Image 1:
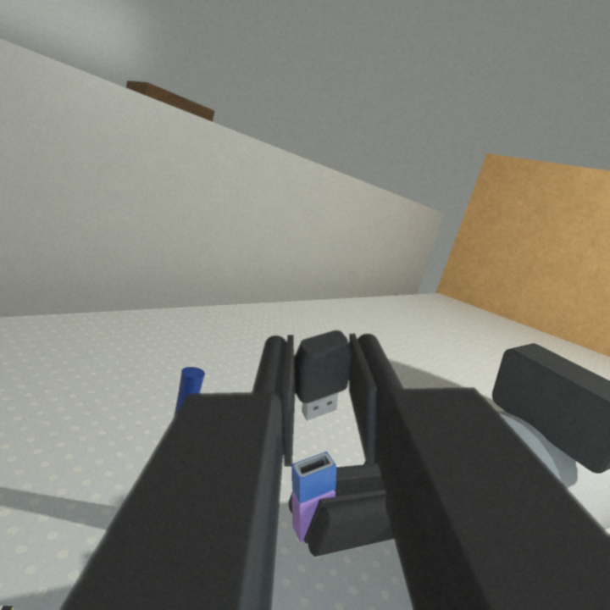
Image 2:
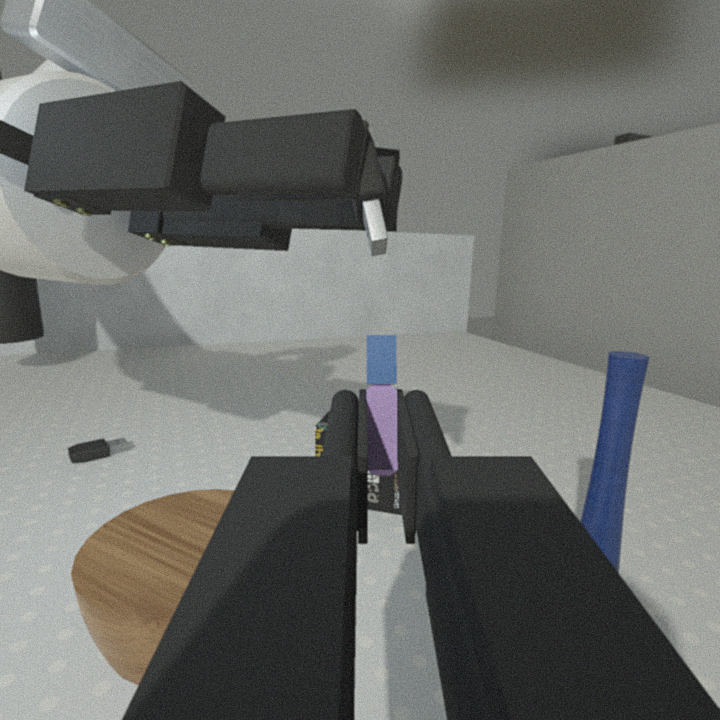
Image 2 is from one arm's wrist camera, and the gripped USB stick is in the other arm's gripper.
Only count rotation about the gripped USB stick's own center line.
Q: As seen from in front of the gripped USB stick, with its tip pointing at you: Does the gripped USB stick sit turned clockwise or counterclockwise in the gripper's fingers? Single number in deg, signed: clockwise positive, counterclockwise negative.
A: 24
